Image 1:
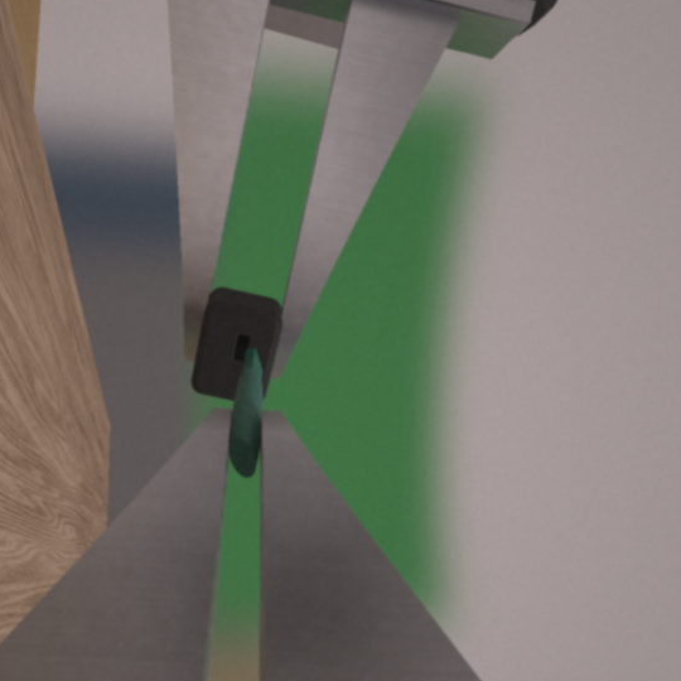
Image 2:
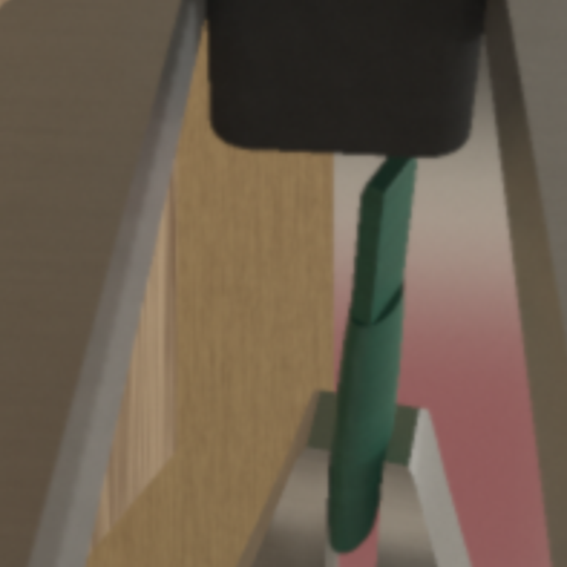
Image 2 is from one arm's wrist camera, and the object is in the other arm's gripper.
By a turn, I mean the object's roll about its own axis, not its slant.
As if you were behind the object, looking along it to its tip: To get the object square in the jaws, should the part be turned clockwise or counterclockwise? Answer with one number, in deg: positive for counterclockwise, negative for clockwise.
-20

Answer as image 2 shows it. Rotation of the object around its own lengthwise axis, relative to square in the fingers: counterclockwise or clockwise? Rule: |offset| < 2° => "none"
Clockwise

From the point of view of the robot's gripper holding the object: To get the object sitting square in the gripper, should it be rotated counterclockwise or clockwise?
Clockwise

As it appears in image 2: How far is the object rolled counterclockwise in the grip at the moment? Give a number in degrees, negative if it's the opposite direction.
-20
